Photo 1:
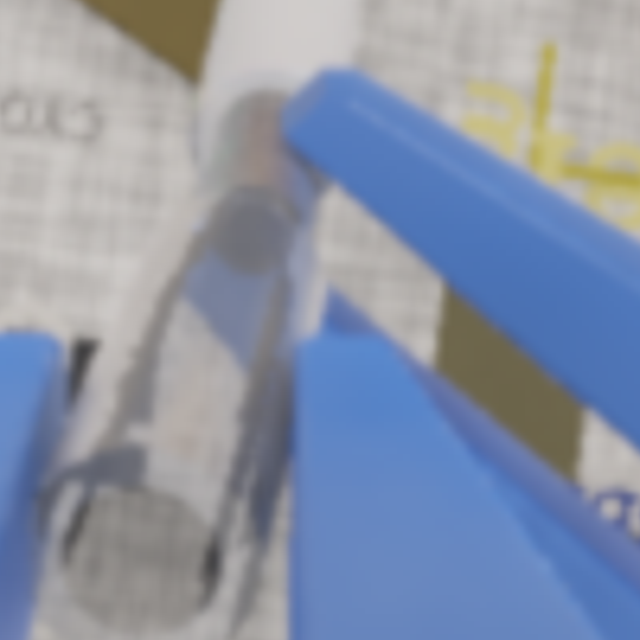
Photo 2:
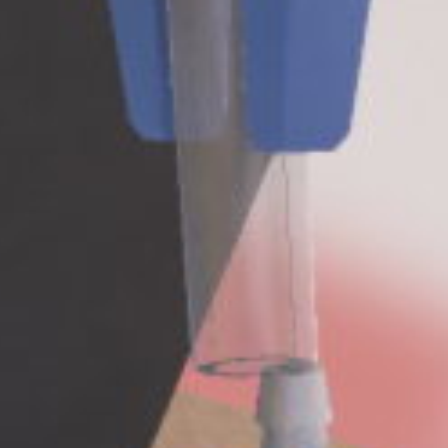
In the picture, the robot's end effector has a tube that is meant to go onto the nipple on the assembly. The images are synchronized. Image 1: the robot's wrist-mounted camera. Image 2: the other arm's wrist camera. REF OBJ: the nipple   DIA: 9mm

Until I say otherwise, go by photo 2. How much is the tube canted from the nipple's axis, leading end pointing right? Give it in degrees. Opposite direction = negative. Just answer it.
2
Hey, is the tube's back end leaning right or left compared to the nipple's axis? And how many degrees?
2° left
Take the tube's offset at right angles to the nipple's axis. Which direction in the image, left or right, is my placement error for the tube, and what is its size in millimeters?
Left, 4.2 mm
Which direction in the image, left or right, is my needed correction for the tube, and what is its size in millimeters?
Right, 4.2 mm
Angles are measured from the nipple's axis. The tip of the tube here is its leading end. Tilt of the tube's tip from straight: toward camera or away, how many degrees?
Toward, 2°
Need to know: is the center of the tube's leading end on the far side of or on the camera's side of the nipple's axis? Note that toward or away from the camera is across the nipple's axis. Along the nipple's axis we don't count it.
camera's side
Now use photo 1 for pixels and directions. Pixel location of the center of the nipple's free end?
x=254, y=230
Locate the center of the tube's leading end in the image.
x=230, y=283
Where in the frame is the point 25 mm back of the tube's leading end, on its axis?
x=193, y=399
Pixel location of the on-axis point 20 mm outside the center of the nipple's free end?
x=241, y=315
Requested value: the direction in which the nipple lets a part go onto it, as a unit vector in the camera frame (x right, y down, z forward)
[0.04, -0.37, 0.93]
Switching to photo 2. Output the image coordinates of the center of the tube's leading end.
x=255, y=366
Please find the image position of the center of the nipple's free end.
x=292, y=367
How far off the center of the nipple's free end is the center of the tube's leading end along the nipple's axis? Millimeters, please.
0.5 mm
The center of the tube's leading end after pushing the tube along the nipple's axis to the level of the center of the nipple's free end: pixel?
x=255, y=370
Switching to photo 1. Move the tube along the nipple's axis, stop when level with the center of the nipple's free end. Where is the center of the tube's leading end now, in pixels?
x=231, y=281
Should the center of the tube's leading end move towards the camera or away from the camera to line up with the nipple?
towards
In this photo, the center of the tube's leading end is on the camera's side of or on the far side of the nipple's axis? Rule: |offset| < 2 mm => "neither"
far side
